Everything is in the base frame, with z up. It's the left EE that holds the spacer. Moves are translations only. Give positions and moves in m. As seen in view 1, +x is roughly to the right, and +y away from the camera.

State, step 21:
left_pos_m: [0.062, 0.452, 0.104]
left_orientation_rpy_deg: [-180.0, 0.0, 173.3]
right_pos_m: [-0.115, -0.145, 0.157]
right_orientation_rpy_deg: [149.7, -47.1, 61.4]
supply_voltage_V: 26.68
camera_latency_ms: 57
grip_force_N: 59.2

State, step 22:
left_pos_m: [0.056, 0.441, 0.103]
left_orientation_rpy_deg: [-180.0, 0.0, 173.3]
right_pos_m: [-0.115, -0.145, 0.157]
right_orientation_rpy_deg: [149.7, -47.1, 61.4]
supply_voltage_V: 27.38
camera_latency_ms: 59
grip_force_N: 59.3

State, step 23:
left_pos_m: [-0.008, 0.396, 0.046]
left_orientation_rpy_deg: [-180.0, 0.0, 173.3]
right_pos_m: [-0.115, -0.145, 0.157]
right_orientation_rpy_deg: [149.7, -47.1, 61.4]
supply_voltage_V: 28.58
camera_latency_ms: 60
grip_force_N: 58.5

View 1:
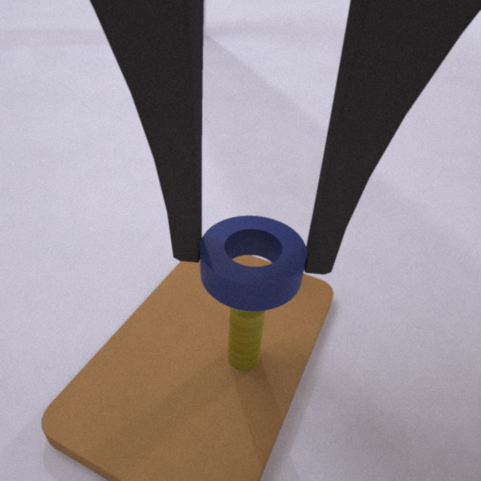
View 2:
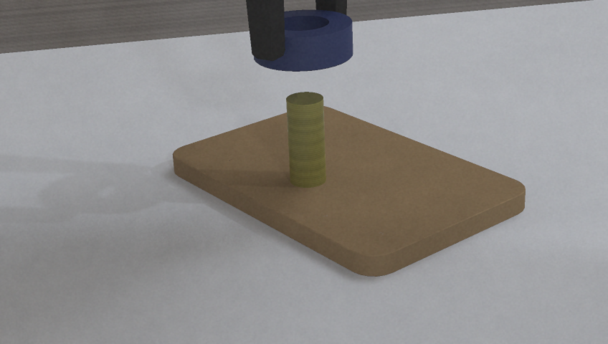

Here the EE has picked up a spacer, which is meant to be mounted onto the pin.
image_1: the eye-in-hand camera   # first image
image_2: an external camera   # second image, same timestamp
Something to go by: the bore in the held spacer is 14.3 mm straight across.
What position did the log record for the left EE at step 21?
[0.062, 0.452, 0.104]

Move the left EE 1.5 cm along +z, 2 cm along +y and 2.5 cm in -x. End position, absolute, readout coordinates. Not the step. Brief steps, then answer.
Now at [-0.008, 0.396, 0.046]
Move by [-0.025, 0.020, 0.015]
x: -0.008 - 0.025 = -0.033
y: 0.396 + 0.020 = 0.416
z: 0.046 + 0.015 = 0.061
Answer: [-0.033, 0.416, 0.061]
